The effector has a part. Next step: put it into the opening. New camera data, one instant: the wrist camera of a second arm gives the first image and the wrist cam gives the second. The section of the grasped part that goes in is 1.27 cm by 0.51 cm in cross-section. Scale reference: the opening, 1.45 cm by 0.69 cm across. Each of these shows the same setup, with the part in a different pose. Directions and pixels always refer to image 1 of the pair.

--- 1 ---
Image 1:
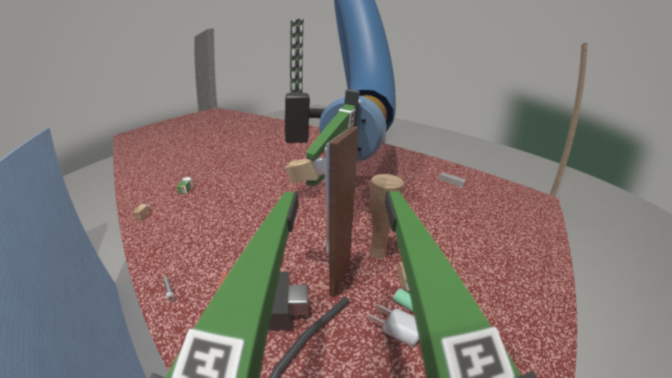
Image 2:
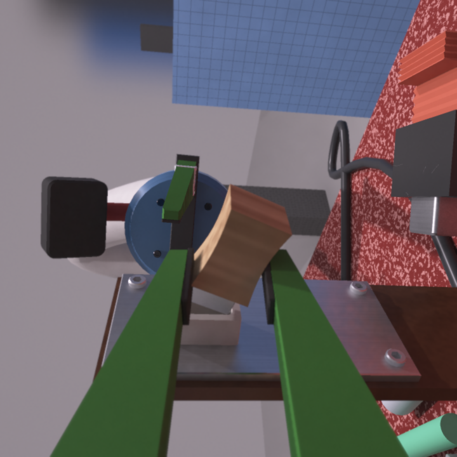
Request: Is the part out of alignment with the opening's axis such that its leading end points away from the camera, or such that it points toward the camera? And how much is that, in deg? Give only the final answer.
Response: Toward, 9 degrees
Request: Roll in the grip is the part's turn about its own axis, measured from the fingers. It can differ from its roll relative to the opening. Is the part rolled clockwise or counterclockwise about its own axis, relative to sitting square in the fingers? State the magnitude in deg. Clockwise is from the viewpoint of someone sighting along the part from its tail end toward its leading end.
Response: 0 degrees
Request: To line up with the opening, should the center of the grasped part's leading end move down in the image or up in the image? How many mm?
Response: Down, 0.7 mm
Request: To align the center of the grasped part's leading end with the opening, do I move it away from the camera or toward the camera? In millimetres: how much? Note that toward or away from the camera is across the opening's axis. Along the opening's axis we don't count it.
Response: Toward, 1.7 mm

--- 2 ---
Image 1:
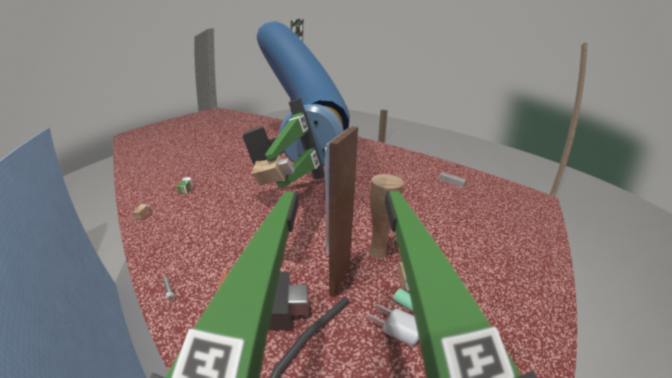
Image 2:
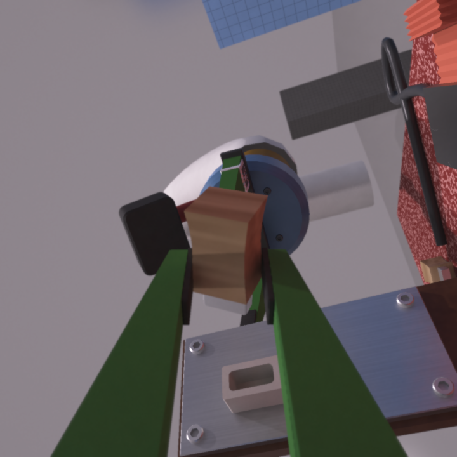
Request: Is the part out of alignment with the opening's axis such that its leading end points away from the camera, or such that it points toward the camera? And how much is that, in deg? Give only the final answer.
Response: Away, 2 degrees
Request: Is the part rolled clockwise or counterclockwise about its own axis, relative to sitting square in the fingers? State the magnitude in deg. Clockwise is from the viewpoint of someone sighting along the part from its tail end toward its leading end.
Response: Clockwise, 21 degrees
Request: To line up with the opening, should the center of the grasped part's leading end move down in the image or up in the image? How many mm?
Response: Up, 4.2 mm
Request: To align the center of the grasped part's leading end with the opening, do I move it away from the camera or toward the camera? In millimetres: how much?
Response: Away, 3.3 mm

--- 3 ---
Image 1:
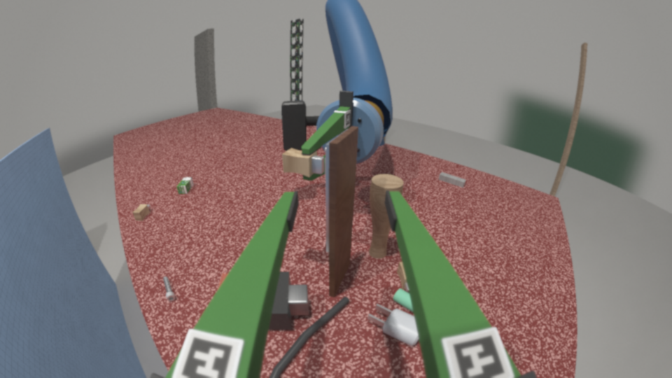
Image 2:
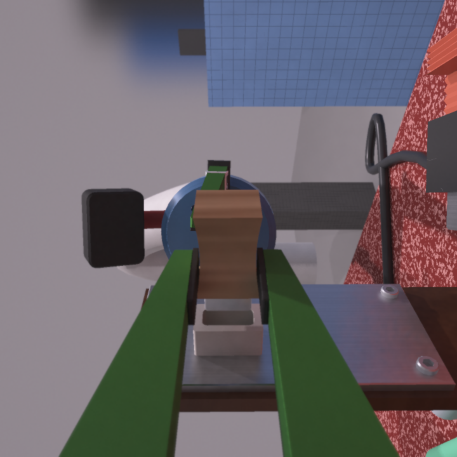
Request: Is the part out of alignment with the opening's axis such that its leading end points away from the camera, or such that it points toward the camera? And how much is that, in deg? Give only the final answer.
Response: 0 degrees
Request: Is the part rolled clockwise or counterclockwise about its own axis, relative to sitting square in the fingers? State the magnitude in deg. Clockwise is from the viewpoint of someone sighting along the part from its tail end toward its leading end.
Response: 0 degrees
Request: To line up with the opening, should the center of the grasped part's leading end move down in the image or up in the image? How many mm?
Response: 0.0 mm
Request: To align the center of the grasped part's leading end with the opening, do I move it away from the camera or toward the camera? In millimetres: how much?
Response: 0.0 mm
